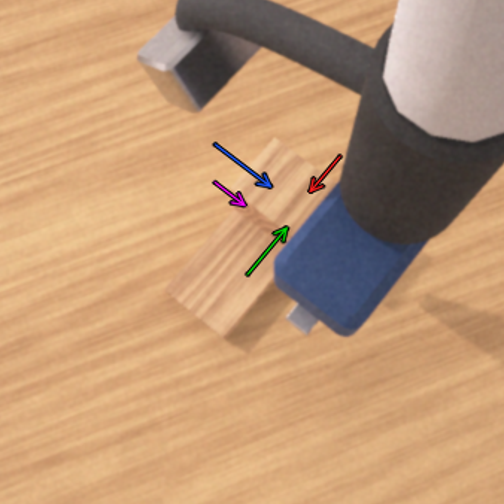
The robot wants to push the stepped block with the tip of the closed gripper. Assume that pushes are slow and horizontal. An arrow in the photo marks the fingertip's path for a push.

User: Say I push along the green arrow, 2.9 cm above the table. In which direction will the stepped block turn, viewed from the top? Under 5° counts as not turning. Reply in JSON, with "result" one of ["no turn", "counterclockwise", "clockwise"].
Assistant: {"result": "counterclockwise"}
